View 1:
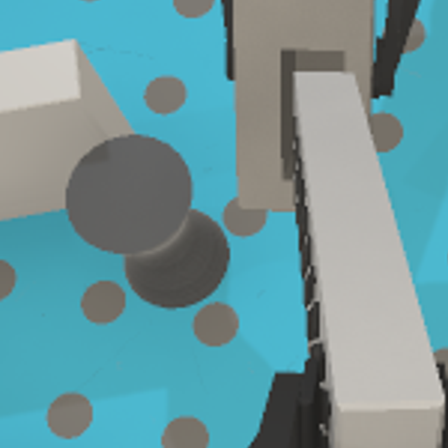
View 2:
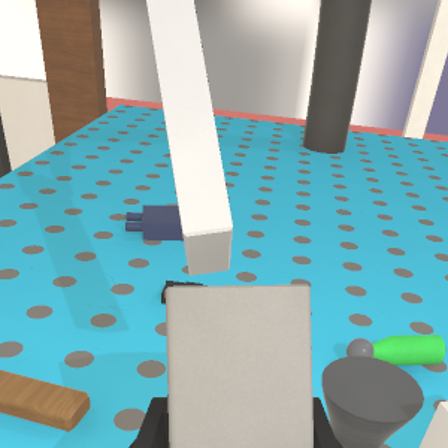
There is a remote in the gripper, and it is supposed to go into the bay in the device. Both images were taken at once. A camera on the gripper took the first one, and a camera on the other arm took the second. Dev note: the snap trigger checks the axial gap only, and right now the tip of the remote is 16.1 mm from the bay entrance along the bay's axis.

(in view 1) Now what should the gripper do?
Tilt the remote's rear end 7.1° left and 9.6° up in the image, pivoting on its tip. Move the remote 4 mm left and 1 mm up in the image. Then guide it straight in.
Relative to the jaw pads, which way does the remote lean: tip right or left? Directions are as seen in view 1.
left
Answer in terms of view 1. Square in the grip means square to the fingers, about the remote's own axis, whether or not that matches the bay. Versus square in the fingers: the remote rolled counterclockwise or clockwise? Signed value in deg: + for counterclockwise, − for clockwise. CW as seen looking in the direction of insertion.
-0.6
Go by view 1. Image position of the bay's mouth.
(312, 117)
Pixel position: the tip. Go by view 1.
(323, 135)
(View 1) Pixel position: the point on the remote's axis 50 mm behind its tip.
(338, 223)
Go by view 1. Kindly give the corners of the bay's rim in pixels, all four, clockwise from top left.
(280, 48), (344, 51), (342, 183), (281, 181)
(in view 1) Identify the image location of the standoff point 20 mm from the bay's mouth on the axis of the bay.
(306, 133)
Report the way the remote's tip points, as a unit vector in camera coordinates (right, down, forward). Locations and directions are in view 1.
[-0.11, -0.54, 0.83]
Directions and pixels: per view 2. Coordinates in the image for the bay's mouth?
(222, 305)
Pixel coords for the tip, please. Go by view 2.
(209, 255)
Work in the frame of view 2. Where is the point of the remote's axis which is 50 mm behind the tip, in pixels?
(185, 114)
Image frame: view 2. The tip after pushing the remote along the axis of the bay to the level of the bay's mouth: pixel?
(210, 306)
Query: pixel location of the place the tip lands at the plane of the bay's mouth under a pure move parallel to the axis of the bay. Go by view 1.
(326, 122)
